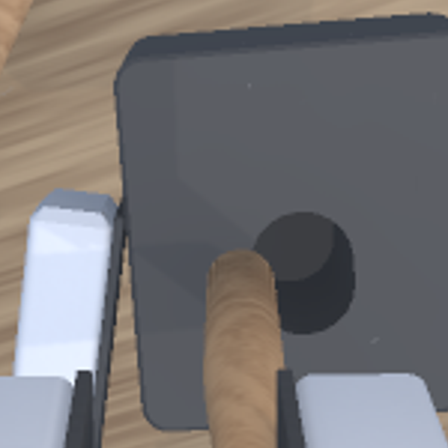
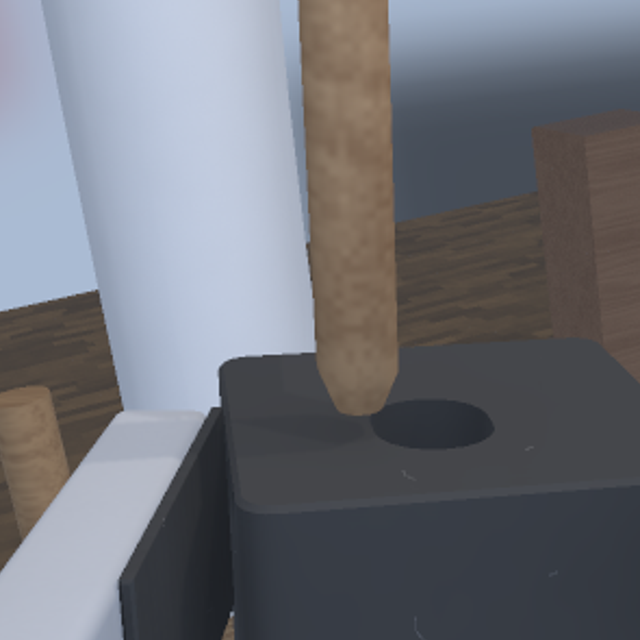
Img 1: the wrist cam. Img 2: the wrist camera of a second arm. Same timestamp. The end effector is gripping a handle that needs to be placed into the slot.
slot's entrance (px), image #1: [303, 273]
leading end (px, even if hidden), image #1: [241, 285]
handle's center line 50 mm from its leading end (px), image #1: [245, 404]
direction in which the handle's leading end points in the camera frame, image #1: [0.04, -0.25, 0.97]
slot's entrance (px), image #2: [431, 423]
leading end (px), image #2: [358, 403]
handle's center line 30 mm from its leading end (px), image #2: [346, 90]
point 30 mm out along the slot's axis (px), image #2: [430, 116]
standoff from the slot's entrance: 2.6 mm
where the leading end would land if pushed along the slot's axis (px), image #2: [359, 429]
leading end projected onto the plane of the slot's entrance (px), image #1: [240, 281]

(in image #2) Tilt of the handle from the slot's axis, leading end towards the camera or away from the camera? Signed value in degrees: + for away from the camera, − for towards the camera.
2

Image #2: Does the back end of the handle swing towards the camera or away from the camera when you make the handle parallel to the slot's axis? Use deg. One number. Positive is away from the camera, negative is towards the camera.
2

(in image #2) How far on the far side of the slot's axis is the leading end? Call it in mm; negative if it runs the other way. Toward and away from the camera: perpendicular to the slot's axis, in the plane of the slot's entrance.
-1.5

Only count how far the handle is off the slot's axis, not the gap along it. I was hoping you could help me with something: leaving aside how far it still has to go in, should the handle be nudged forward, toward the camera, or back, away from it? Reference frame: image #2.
back

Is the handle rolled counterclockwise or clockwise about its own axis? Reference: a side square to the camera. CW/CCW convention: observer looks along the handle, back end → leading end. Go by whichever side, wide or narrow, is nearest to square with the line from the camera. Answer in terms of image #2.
counterclockwise

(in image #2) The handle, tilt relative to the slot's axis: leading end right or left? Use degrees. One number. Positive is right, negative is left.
1

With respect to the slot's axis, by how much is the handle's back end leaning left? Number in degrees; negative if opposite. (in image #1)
1
